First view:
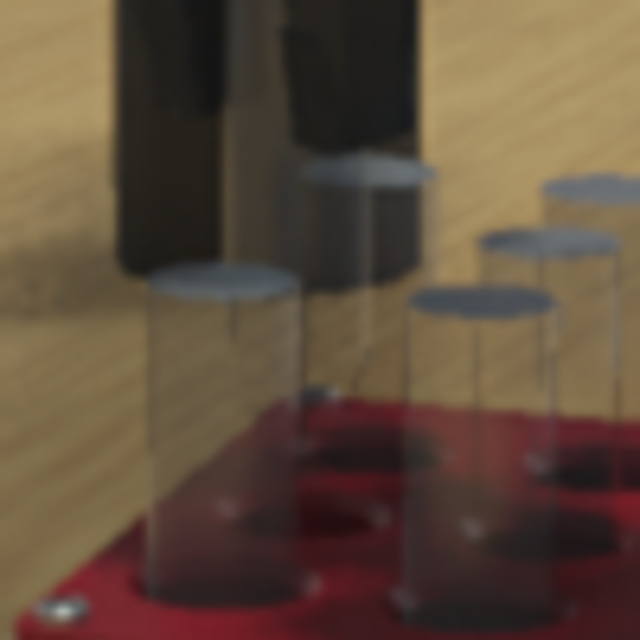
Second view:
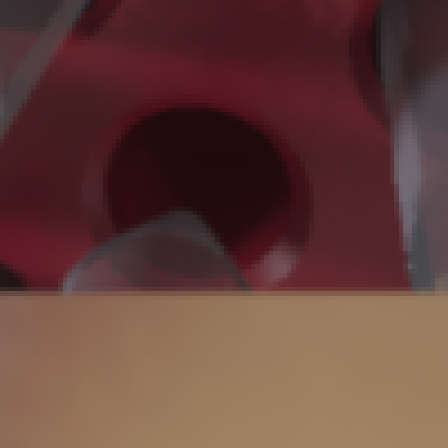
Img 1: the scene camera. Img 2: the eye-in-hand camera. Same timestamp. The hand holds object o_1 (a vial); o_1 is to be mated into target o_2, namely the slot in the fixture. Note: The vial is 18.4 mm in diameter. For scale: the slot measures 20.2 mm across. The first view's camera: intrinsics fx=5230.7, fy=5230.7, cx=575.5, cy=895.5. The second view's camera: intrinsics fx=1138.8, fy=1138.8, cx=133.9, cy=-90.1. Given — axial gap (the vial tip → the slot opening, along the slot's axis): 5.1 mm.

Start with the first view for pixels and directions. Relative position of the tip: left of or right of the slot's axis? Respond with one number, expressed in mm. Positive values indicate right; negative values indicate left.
0
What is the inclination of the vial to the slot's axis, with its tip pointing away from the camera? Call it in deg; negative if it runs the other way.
0.0
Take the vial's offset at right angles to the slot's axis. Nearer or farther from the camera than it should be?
farther
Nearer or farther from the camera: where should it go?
nearer
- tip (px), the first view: (301, 473)
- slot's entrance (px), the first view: (298, 513)
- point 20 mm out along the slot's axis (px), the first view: (298, 363)
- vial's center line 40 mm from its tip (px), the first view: (300, 168)
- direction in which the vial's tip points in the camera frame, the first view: [-0.01, 0.94, 0.34]
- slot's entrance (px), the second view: (195, 202)
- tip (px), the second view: (181, 231)
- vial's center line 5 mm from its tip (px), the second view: (175, 258)
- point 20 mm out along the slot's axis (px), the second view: (170, 314)
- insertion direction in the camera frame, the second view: [0.16, -0.24, 0.96]
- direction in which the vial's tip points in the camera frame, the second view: [0.16, -0.24, 0.96]
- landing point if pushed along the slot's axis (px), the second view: (187, 206)
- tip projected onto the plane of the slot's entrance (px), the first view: (301, 511)
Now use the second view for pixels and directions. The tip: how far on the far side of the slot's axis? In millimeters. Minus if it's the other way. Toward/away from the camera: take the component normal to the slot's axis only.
1
